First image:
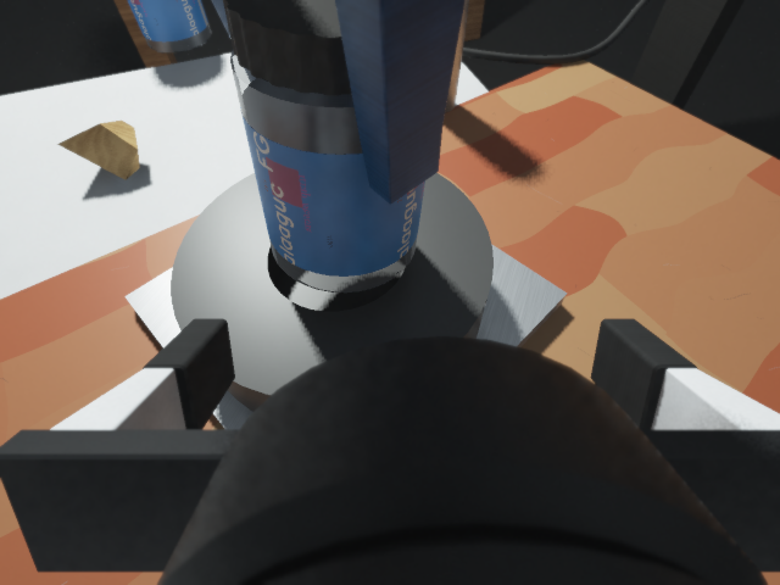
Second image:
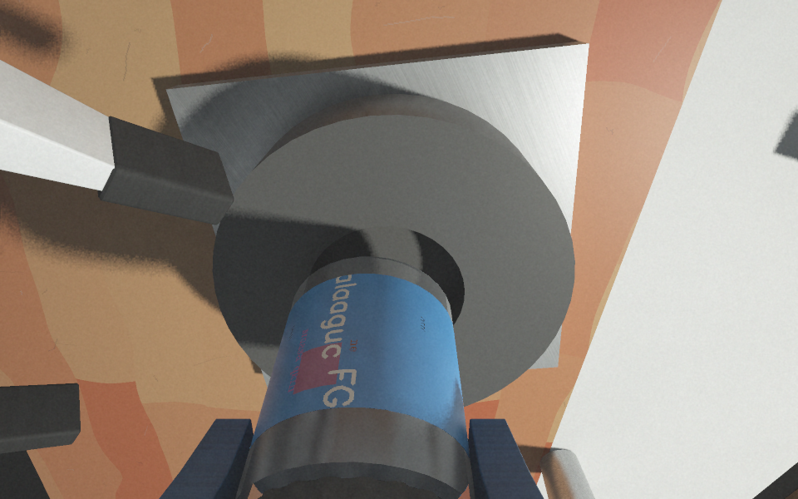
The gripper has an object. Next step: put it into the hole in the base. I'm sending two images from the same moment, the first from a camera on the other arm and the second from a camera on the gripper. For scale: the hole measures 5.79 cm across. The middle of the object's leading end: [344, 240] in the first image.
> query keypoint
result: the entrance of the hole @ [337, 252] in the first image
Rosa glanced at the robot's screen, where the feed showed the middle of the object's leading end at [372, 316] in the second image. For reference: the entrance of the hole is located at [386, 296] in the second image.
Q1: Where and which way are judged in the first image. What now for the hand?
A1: Tilt the object's rear end 5.4 degrees left and 2.6 degrees towards the camera, pivoting on its leading end. Move the object 3.6 mm left and 3.4 mm away from the camera. Then push it straight in.
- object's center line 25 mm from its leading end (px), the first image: [342, 188]
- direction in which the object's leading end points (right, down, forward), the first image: [-0.05, 0.63, 0.77]
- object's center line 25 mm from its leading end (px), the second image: [367, 374]
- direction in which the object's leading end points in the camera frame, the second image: [0.01, -0.58, 0.82]
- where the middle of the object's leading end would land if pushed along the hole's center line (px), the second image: [373, 300]
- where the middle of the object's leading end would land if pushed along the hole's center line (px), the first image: [347, 257]
